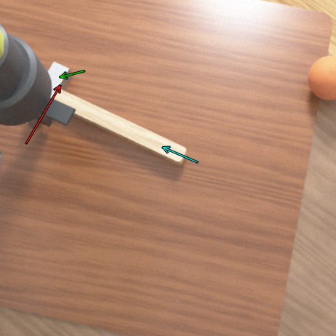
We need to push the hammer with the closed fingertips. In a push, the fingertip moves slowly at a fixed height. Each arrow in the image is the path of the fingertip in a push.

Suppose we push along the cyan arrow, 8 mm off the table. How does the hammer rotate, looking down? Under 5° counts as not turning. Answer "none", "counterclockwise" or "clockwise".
none
